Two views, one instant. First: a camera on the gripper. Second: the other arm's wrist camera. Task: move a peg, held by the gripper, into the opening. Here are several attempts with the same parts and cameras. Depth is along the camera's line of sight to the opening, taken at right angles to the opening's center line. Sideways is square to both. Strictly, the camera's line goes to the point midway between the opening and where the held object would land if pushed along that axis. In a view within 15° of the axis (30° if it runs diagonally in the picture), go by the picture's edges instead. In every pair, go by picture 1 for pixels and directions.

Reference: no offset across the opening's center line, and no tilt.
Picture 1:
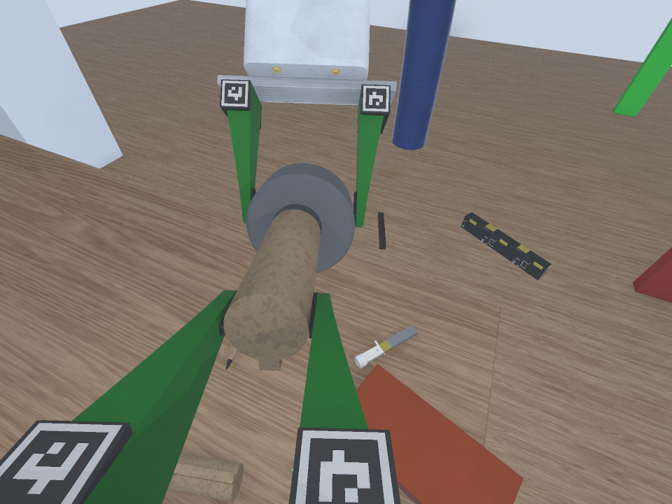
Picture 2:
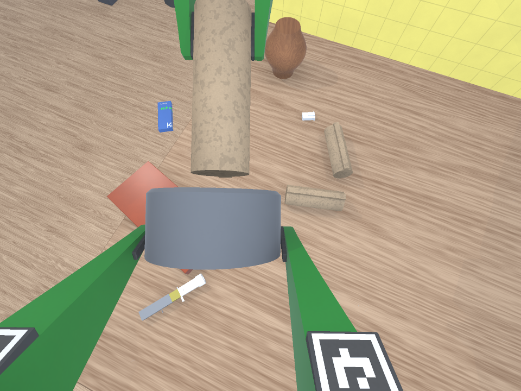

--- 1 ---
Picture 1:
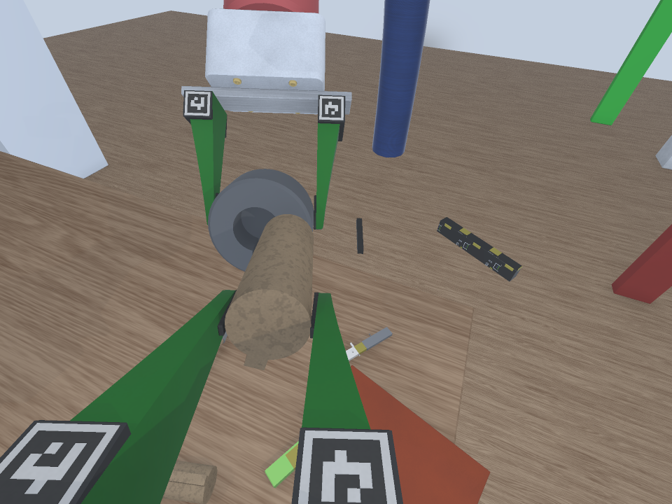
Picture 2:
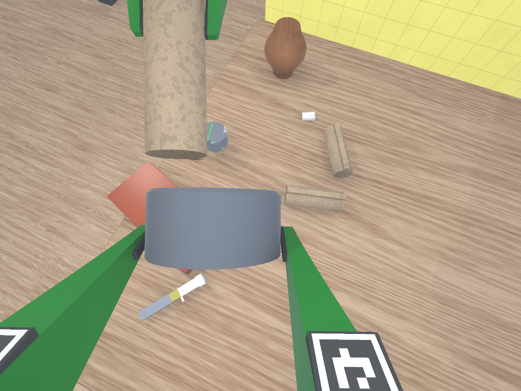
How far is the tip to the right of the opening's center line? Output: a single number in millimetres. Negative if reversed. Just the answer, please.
17.8
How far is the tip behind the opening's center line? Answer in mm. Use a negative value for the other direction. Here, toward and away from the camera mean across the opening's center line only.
-10.0
